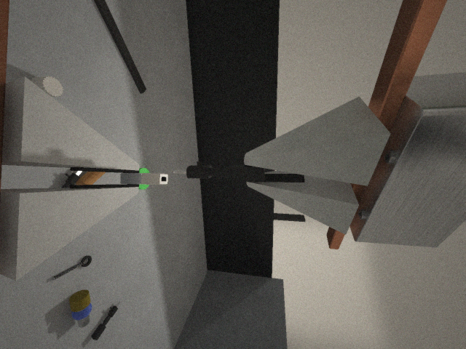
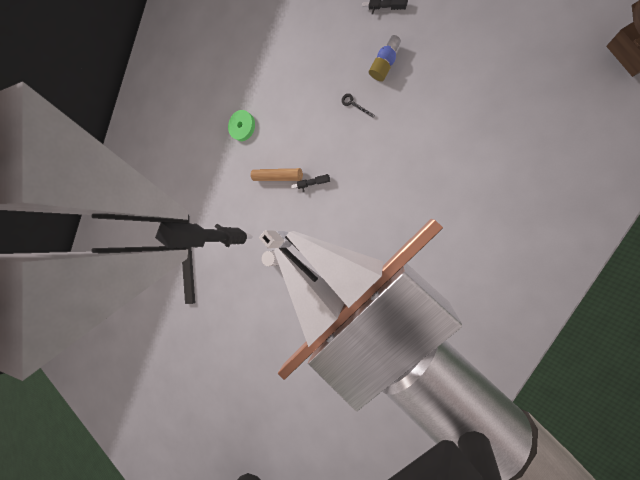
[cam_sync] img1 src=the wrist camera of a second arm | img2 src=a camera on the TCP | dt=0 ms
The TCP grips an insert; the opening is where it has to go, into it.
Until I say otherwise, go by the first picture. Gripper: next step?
Turn the insert 15° clockwise, as seen from its rear end. Move the insert 0.0041 m toward the bottom of the picture and 0.0070 m toward the viewer. Then push it straight in.
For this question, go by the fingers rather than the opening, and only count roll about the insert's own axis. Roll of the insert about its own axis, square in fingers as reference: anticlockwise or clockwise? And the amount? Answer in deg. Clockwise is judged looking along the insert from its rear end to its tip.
Hard to tell from this view: somewhere between 40° clockwise and 6° clockwise. A closer look or another angle would help.
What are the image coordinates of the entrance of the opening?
(163, 179)
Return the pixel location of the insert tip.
(174, 171)
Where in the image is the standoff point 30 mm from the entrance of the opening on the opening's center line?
(218, 179)
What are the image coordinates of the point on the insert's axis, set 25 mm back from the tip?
(217, 171)
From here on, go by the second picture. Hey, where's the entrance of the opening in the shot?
(266, 239)
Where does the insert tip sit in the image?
(251, 235)
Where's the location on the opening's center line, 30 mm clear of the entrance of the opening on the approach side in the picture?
(225, 239)
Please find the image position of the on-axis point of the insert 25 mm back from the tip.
(216, 235)
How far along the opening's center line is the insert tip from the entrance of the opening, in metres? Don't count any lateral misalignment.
0.0022 m
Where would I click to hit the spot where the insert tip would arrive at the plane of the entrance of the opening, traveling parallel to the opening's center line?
(253, 236)
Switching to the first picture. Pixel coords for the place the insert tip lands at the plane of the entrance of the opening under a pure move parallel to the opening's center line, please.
(170, 171)
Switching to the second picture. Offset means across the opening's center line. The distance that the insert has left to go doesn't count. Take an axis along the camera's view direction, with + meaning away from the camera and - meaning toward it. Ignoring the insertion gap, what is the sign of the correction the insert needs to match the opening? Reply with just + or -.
-
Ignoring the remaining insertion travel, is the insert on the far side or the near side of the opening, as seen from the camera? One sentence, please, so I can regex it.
It is on the far side.
